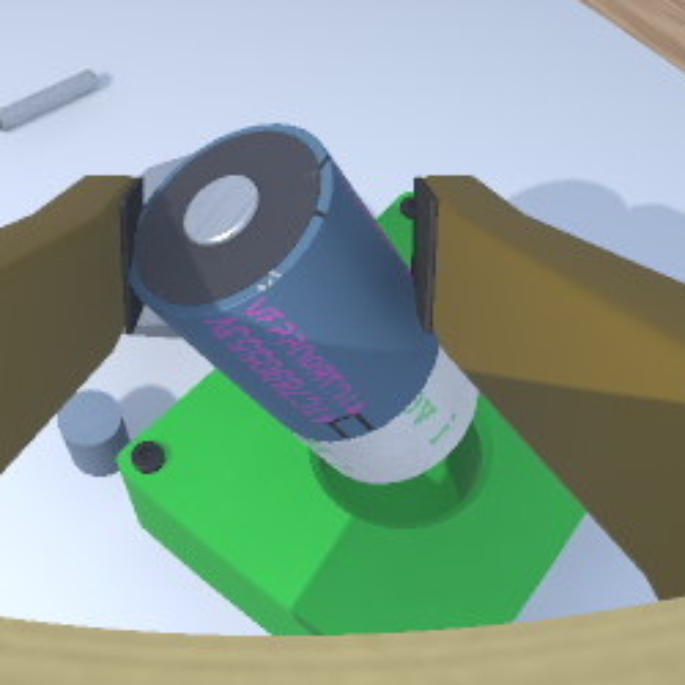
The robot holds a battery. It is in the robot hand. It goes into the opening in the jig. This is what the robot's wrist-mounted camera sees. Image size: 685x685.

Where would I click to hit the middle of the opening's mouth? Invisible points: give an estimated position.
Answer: (401, 444)
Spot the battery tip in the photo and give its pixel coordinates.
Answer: (394, 402)
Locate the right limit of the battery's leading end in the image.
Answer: (477, 403)
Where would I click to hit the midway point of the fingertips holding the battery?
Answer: (279, 239)
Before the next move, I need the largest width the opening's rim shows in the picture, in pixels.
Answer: 165 px
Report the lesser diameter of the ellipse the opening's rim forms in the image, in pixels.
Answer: 142 px
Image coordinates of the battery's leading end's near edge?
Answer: (381, 484)
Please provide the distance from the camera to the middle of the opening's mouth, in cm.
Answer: 17.5 cm
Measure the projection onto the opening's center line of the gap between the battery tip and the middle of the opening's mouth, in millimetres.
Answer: 16.8 mm
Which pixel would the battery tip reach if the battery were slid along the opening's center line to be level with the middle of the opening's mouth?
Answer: (385, 443)
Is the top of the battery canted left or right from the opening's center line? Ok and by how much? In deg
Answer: Left, 27°
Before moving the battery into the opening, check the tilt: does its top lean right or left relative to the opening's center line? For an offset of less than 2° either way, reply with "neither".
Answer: Left
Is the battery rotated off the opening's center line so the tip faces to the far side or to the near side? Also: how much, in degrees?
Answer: Far side, 9°
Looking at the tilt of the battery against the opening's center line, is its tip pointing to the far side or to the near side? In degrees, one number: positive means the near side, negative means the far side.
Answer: -9
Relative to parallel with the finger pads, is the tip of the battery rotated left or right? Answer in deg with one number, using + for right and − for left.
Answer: +28
